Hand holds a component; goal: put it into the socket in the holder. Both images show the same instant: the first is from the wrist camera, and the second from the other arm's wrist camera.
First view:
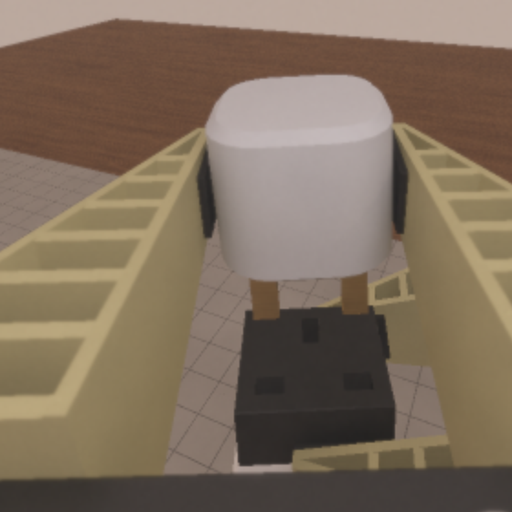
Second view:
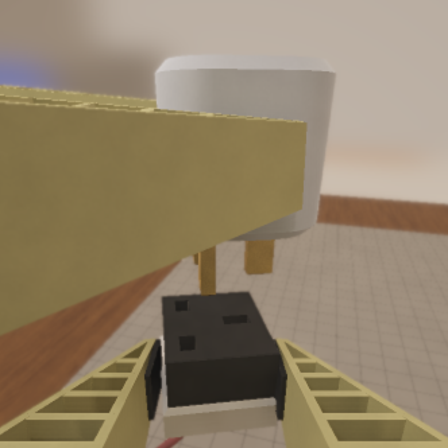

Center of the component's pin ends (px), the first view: (310, 285)
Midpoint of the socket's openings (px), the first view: (312, 352)
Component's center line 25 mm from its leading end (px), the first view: (304, 204)
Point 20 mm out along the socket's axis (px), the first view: (310, 290)
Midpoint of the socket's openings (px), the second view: (213, 320)
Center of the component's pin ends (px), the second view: (233, 273)
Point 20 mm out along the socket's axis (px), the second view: (215, 264)
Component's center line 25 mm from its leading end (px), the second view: (236, 189)
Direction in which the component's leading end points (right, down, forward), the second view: [0.00, 0.88, 0.48]
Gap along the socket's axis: 16.8 mm
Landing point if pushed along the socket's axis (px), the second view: (231, 319)
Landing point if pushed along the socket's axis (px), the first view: (311, 334)
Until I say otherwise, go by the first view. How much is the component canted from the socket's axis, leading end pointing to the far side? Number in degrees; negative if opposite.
1
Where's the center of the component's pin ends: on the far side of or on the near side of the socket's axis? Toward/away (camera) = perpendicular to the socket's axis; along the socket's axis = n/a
Far side
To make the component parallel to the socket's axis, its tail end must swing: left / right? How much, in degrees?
Right, 2°
